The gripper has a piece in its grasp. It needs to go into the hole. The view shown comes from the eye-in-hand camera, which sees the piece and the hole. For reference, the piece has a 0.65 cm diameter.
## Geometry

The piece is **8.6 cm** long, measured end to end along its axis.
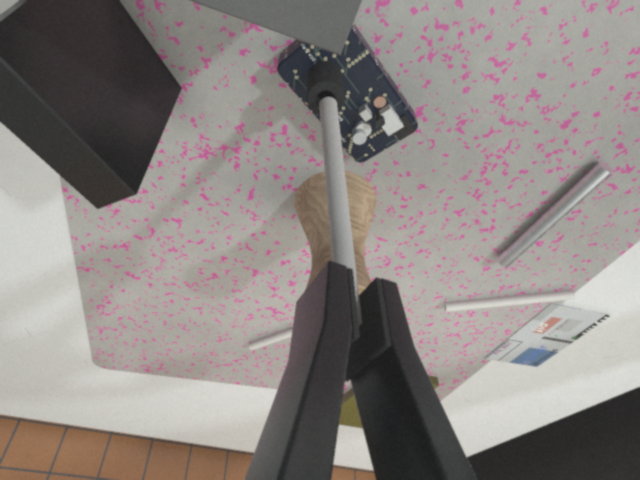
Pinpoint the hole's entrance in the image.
x=325, y=99

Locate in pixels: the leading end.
x=328, y=104

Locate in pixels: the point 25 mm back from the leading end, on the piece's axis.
x=332, y=153

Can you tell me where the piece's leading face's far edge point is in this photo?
x=328, y=111

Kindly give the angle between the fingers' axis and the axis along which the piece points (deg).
12

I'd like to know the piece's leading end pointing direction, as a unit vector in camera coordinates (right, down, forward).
[-0.06, -0.84, 0.54]

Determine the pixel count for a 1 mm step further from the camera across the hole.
2.5

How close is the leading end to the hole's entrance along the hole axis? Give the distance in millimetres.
2.3 mm

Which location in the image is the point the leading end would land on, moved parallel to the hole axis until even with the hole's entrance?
x=327, y=101

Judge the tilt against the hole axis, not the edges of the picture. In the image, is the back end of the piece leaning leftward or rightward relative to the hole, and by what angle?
Rightward, 2°

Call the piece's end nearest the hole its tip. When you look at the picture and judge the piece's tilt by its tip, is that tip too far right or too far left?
The tip is too far left.

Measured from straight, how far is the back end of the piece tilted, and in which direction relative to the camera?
10°, away from the camera

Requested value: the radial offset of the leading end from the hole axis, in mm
1.0
